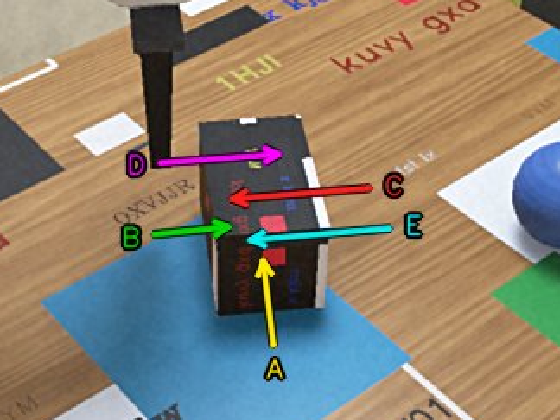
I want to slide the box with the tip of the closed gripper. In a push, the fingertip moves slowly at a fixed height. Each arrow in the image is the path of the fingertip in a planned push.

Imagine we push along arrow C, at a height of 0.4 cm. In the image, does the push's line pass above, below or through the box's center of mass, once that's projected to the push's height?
Above it

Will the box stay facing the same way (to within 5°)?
No
